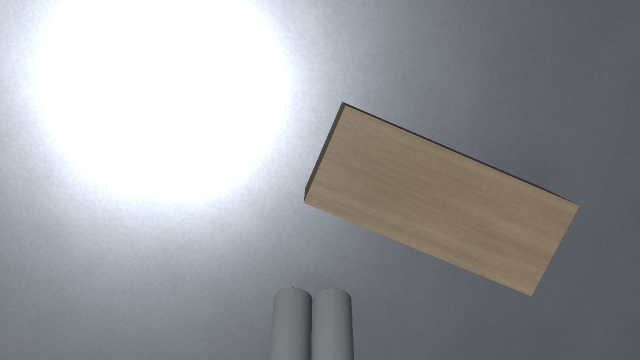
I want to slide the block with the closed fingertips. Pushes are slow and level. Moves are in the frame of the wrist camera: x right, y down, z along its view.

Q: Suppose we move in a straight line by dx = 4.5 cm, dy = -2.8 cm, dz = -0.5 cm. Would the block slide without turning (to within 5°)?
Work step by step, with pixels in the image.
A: The push goes from [312, 303] to [504, 188].
In the image, it goes mostly right.
The center of mass is at [434, 196].
The push's line passes below the center of mass.
Pushing right, below the center of mass, turns it counterclockwise.
Answer: No.
